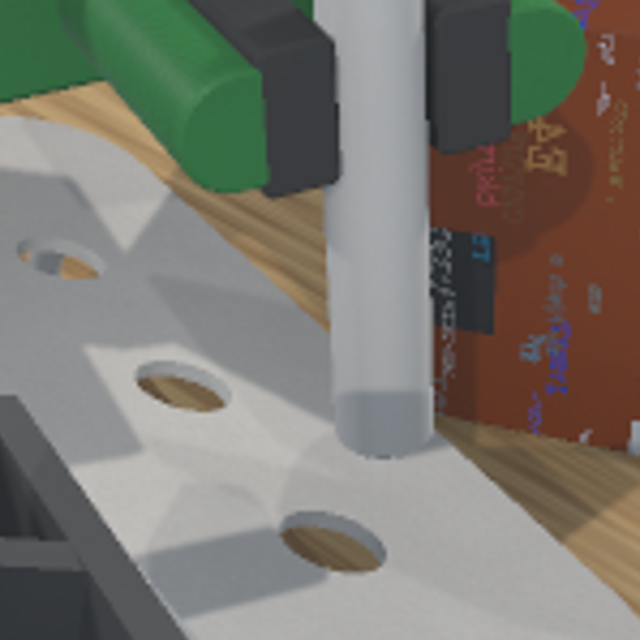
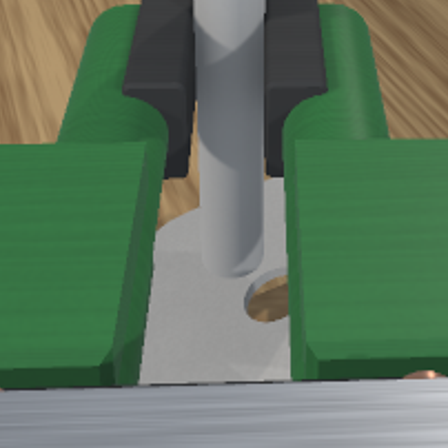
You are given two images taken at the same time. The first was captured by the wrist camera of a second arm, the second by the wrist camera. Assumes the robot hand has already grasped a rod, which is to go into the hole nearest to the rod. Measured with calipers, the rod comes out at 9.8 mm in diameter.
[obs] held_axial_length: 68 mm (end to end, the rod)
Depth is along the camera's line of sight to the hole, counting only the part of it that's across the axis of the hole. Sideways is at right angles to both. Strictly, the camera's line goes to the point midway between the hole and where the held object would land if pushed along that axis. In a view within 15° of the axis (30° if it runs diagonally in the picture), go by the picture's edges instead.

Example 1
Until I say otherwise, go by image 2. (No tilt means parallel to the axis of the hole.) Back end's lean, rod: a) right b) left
a

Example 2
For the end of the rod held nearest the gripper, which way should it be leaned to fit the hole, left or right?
left

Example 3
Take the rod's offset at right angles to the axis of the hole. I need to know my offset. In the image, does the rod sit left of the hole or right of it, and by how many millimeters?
Left of it, 3.8 mm
